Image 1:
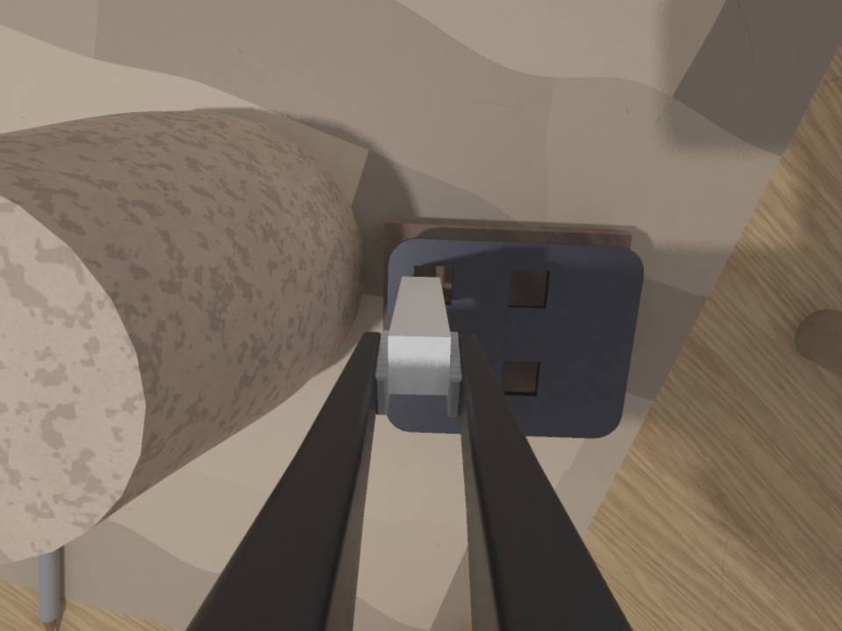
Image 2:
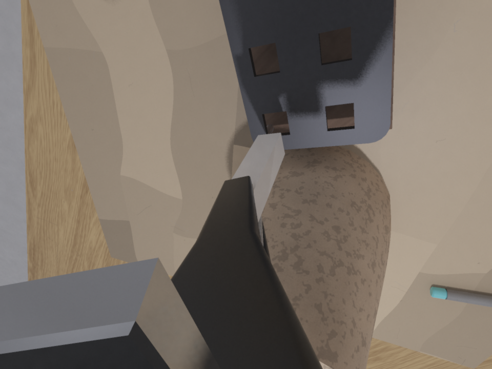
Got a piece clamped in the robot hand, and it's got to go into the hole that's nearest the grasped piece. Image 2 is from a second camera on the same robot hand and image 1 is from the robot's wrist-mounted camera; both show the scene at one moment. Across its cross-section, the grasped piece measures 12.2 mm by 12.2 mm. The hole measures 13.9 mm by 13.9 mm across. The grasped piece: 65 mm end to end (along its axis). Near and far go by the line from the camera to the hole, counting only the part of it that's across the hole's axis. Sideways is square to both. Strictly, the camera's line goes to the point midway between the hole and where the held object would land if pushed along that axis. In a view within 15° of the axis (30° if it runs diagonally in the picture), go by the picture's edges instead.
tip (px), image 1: [420, 295]
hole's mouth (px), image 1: [432, 285]
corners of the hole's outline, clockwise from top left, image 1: [414, 265], [453, 266], [451, 305], [412, 303]
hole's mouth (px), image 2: [276, 124]
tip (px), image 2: [271, 144]
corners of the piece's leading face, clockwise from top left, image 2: [258, 135], [280, 132], [284, 153], [263, 155]
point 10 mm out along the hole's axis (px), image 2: [272, 131]
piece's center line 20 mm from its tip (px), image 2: [262, 163]
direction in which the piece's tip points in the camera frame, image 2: [0.28, -0.56, 0.78]
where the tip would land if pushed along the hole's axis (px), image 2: [278, 131]
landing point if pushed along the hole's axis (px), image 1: [420, 285]
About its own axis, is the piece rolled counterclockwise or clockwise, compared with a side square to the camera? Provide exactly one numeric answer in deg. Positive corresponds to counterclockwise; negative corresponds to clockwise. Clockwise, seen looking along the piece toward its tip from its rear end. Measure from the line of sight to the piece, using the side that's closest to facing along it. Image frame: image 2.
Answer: 35
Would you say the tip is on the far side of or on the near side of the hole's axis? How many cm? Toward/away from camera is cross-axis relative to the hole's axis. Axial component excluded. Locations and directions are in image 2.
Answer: 0.34 cm to the far side
